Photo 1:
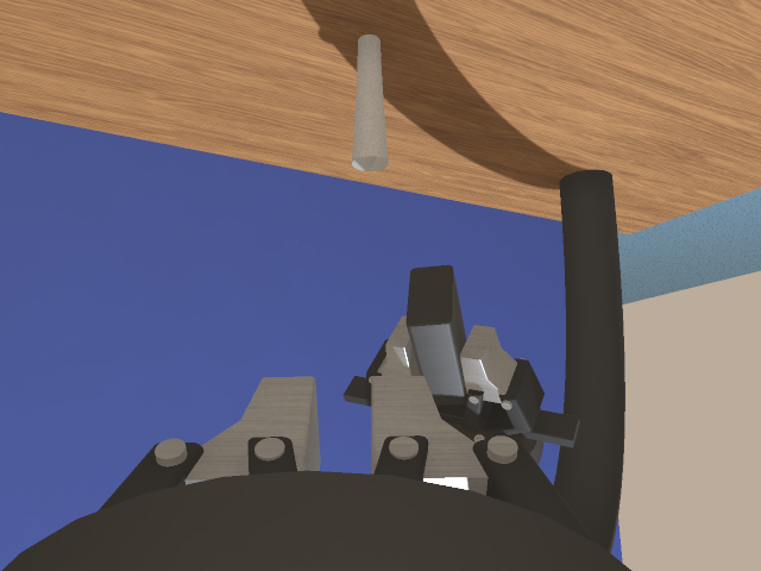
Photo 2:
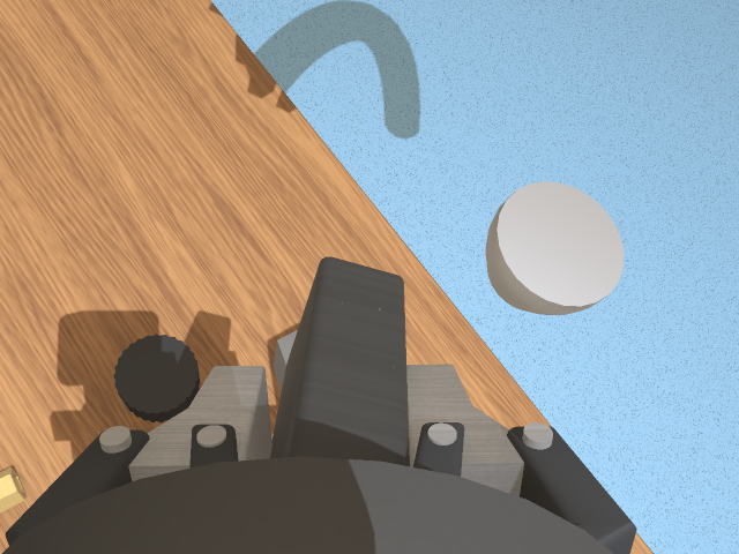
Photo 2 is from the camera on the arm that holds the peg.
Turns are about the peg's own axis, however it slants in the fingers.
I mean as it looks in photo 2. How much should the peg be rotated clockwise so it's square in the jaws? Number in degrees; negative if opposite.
-18

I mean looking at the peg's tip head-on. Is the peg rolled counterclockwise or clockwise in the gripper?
Counterclockwise

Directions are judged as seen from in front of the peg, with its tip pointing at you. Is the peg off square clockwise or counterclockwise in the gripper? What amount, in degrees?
18° counterclockwise
